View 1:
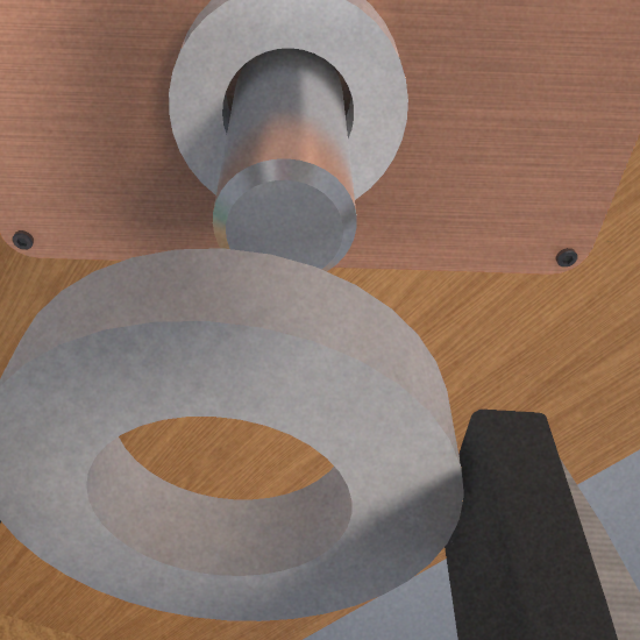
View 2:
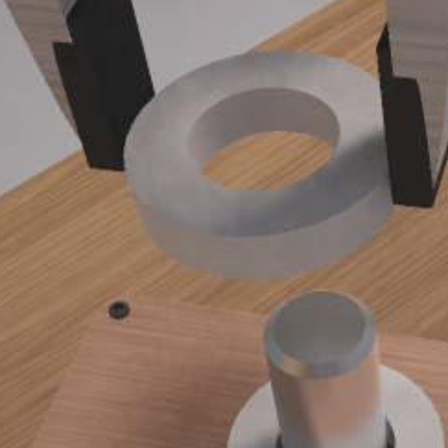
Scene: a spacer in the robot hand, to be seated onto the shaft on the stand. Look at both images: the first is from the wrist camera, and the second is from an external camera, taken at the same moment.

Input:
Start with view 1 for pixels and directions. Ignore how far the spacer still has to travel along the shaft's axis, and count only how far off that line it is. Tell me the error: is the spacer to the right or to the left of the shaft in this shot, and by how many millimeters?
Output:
To the left, 4.7 millimeters
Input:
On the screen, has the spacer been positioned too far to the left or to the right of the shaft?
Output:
It has been positioned too far to the left.
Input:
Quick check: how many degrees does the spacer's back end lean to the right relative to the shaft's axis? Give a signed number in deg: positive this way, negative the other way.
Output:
-2
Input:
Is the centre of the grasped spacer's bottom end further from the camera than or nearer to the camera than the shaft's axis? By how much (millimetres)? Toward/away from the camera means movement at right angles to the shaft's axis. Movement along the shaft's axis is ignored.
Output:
0.0 mm
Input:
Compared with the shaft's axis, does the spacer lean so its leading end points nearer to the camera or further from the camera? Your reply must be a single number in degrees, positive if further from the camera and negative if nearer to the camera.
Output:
1
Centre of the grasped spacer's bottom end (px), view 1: [230, 428]
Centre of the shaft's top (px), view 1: [284, 233]
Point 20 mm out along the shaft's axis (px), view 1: [281, 327]
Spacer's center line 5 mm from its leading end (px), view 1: [225, 467]
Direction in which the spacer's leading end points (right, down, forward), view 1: [0.05, -0.67, 0.74]
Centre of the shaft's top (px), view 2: [319, 326]
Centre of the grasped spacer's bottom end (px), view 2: [271, 180]
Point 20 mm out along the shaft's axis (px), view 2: [308, 252]
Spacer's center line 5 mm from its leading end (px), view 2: [267, 157]
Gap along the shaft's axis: 36.1 mm
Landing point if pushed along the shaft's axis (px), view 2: [293, 321]
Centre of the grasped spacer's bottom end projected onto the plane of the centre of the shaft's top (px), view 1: [250, 230]
